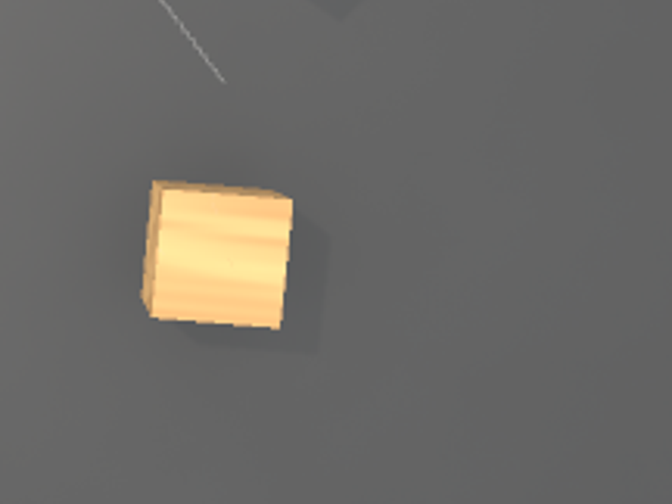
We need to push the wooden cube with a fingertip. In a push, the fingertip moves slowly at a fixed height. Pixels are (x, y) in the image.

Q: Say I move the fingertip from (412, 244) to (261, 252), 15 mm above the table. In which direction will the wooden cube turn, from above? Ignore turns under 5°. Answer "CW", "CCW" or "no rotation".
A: no rotation
